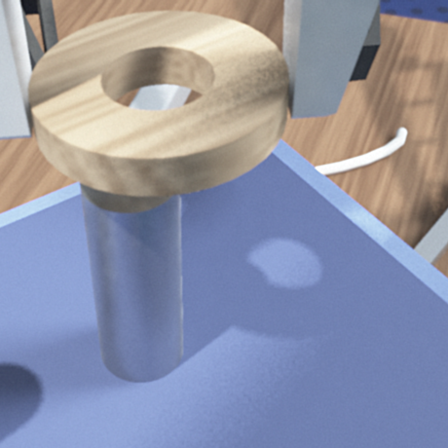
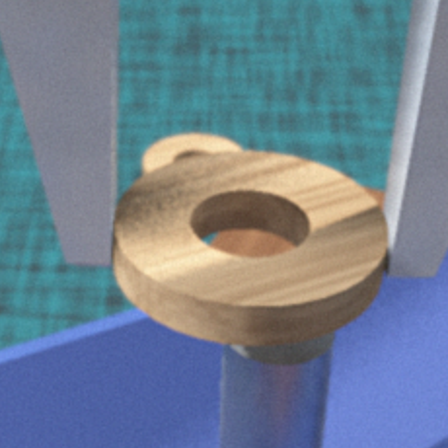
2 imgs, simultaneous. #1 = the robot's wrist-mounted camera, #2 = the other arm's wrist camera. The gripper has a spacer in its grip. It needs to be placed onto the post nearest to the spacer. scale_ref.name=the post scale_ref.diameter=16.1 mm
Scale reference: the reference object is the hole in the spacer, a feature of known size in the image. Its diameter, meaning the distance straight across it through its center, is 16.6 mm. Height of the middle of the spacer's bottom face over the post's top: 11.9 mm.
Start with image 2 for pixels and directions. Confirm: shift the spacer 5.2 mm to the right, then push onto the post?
Yes. It's already straight, so go ahead.
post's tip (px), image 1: [129, 179]
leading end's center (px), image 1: [159, 116]
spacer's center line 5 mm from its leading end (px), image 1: [158, 87]
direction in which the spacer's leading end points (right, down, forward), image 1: [0.07, 0.70, 0.71]
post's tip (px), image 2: [279, 330]
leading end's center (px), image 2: [246, 262]
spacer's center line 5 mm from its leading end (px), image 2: [249, 233]
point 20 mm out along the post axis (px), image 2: [287, 215]
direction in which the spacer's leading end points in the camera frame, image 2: [0.01, 0.77, 0.64]
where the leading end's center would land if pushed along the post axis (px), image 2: [243, 329]
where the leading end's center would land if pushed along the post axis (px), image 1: [162, 177]
